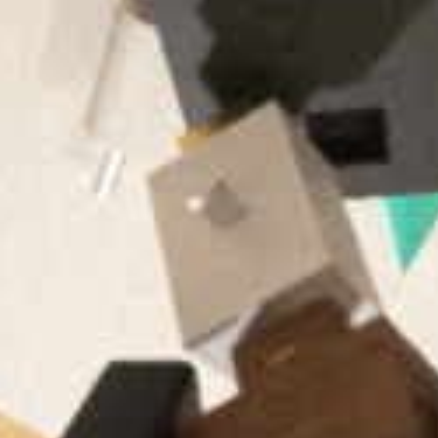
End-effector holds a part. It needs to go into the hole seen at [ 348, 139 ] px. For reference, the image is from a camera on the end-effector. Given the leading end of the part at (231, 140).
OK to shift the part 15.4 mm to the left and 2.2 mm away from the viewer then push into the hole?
No. That move goes the wrong way. Tilt the part's tail end 13° to the left and 3° away from the viewer, pivoting on its tip. Roll it 22° clockwise, as seen from its tail end. Move the part 15.4 mm to the right and 2.2 mm away from the viewer. Then guide it straight in.

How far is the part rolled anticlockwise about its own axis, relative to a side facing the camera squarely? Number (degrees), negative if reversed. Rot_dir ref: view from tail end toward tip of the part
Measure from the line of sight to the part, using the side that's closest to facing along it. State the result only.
+20
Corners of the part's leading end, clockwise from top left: (178, 136), (243, 98), (282, 143), (220, 179)
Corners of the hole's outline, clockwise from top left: (305, 113), (384, 107), (390, 162), (315, 168)
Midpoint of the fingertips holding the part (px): (341, 396)
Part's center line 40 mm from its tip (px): (303, 379)
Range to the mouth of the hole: 14.9 cm
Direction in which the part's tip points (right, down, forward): [-0.34, -0.71, 0.62]
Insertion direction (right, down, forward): [-0.11, -0.77, 0.63]
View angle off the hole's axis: 44°
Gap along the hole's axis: 3.1 mm
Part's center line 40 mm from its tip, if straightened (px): (215, 401)
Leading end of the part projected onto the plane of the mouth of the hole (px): (232, 123)
